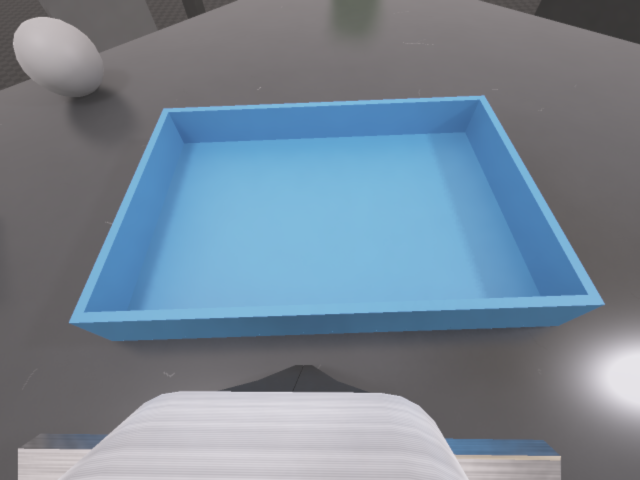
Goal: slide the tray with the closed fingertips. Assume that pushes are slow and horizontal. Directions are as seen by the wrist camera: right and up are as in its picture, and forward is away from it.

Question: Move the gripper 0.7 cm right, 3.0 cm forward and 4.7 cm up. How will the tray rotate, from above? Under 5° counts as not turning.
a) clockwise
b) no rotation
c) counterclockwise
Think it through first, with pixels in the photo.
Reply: The push goes from (304, 374) to (322, 252).
In the photo, it goes mostly up.
The center of mass is at (327, 206).
The push's line passes through the center of mass.
Pushing up, through the center of mass, slides it with almost no turn.
Answer: b
